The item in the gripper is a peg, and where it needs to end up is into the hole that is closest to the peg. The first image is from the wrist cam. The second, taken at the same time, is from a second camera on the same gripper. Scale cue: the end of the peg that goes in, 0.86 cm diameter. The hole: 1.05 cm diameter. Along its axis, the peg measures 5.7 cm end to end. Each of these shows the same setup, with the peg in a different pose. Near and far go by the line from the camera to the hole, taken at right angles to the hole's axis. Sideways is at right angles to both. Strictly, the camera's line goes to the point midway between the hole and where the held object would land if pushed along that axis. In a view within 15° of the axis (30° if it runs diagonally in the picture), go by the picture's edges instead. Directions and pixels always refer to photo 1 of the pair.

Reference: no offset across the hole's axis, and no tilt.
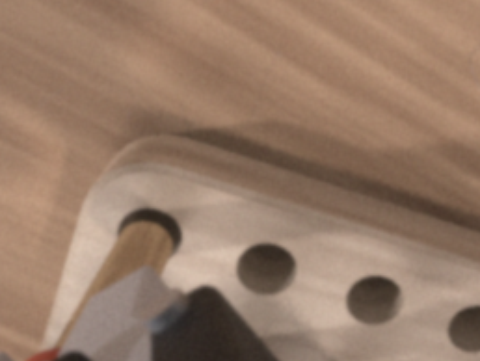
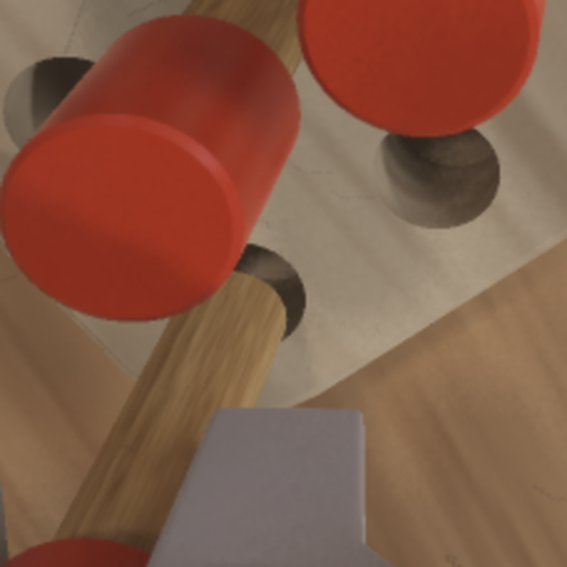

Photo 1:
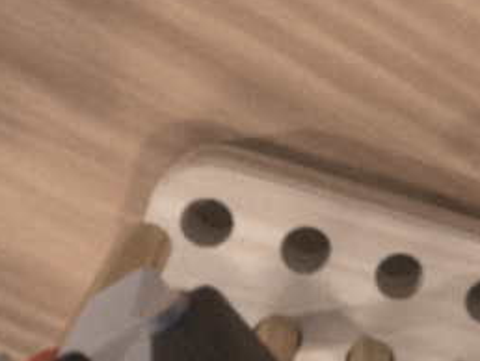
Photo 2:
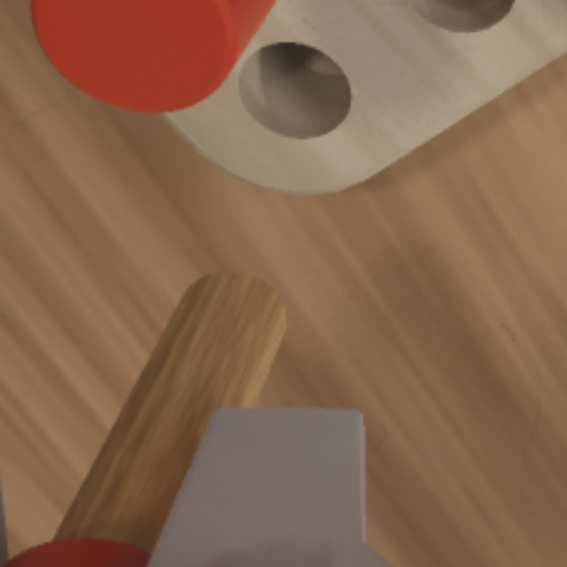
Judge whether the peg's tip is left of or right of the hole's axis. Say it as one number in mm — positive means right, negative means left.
-4.8
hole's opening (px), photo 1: (207, 222)
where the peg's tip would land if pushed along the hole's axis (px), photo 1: (179, 199)

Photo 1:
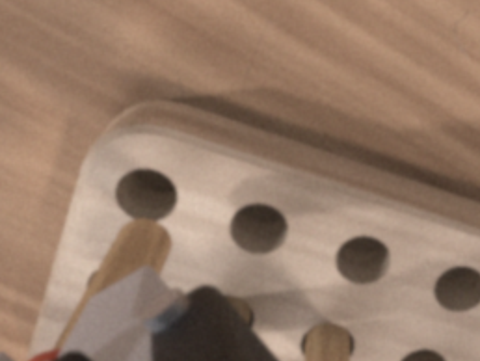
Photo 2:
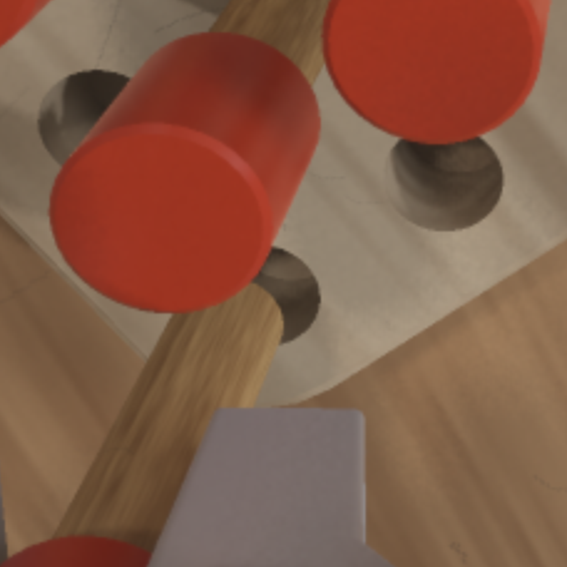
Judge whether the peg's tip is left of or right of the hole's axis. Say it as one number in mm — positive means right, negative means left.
3.3
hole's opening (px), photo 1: (146, 195)
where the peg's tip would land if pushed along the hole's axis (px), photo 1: (160, 211)
